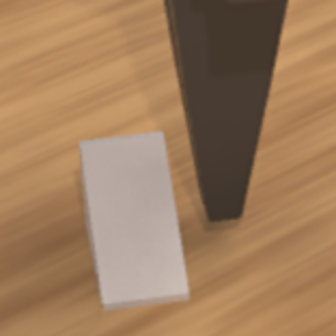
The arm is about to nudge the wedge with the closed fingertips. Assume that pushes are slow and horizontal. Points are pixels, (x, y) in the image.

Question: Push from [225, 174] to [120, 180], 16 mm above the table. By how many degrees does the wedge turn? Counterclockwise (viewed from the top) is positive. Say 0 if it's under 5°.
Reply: 38
